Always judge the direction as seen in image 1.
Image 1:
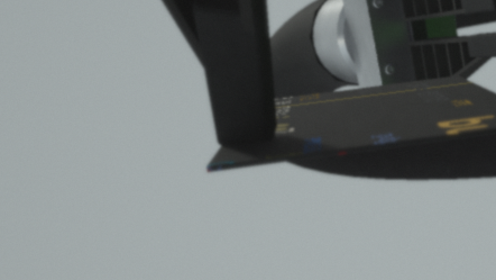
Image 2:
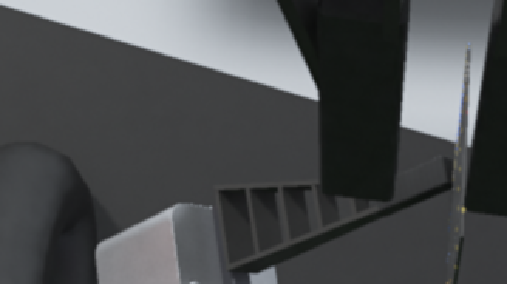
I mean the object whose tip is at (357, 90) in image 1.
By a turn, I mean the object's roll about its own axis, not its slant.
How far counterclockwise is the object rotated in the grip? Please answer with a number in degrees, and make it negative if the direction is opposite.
14
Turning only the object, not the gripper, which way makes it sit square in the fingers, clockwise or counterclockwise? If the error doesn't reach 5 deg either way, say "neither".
Clockwise
